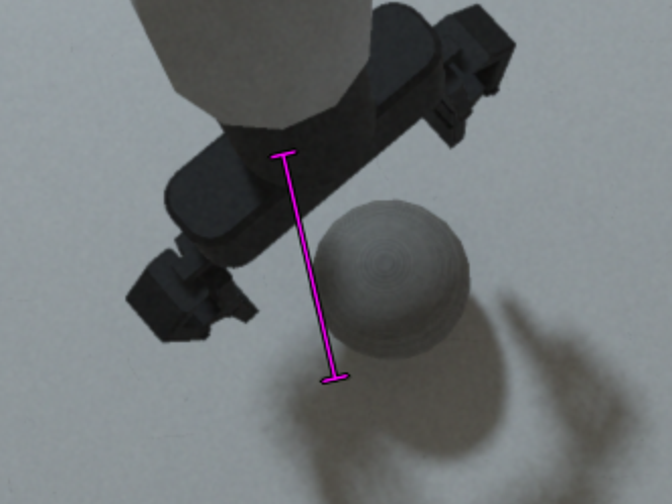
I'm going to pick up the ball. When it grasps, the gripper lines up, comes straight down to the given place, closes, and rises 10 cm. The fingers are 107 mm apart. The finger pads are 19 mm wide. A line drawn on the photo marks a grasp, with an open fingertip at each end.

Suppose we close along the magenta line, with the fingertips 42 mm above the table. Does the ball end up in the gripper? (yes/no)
no
